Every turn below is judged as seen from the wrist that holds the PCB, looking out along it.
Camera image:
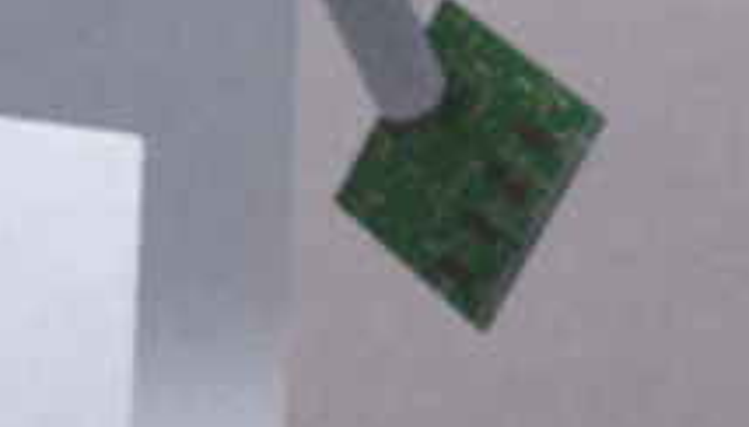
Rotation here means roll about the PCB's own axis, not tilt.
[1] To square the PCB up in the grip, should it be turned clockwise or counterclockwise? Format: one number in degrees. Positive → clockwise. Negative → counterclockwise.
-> -30
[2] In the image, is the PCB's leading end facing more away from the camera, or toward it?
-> Toward
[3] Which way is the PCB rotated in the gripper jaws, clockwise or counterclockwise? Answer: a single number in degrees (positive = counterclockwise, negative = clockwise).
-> -30
